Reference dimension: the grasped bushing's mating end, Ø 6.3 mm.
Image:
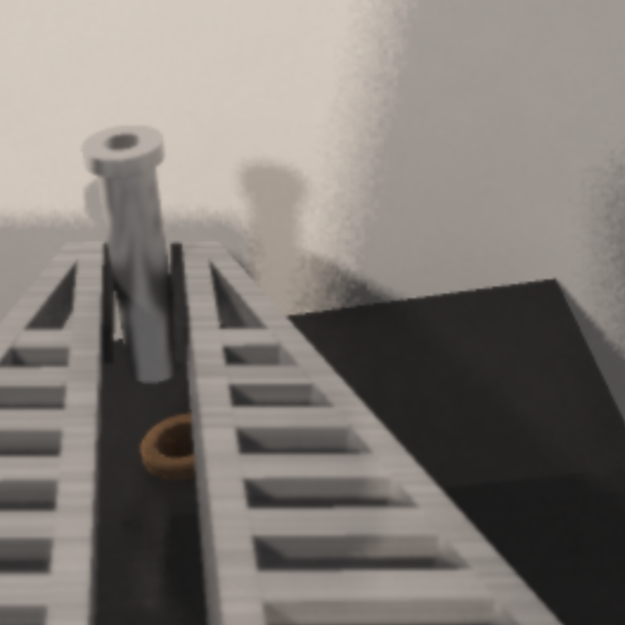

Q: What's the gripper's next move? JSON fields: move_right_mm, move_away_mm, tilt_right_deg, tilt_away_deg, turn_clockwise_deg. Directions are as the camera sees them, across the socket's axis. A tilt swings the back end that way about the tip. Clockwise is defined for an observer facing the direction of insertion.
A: {"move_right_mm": 1.2, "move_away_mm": 3.0, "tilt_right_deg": -5, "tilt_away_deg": 4, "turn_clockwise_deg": 0}
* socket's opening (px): (183, 438)
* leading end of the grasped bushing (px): (154, 366)
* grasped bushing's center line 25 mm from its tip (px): (127, 175)
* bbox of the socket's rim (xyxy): [156, 421, 211, 456]
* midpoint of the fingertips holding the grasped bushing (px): (142, 260)
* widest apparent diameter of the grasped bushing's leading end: 54 px
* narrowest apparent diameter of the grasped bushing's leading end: 31 px
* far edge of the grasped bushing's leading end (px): (150, 351)
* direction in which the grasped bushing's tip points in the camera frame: [0.12, 0.85, 0.51]
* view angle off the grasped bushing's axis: 54°

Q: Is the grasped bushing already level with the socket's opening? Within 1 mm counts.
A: no
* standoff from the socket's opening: 13.3 mm
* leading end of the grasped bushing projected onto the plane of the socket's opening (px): (177, 455)
